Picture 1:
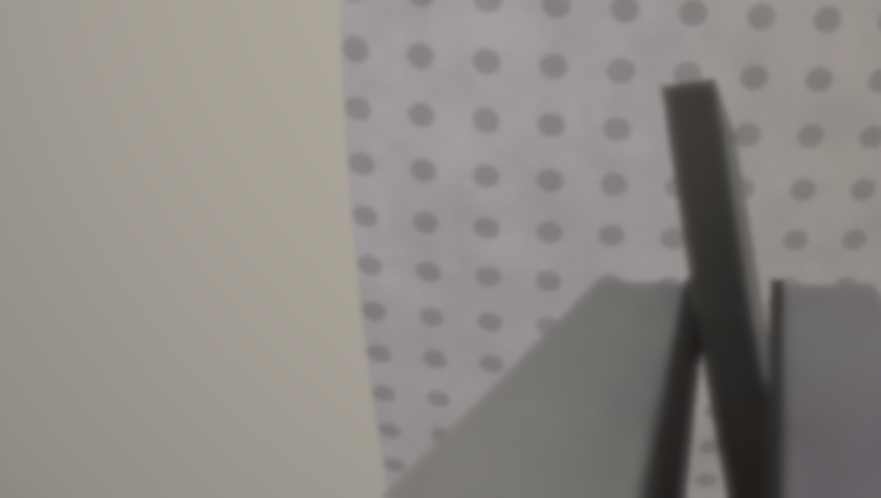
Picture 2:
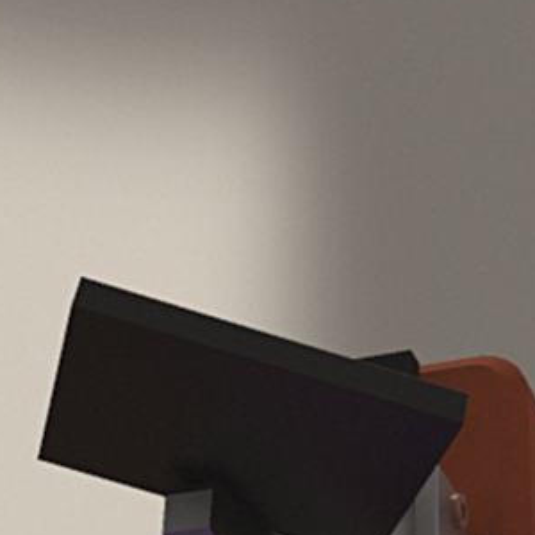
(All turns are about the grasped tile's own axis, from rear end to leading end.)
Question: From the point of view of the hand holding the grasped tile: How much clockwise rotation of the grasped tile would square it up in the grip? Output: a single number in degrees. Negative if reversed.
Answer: 9
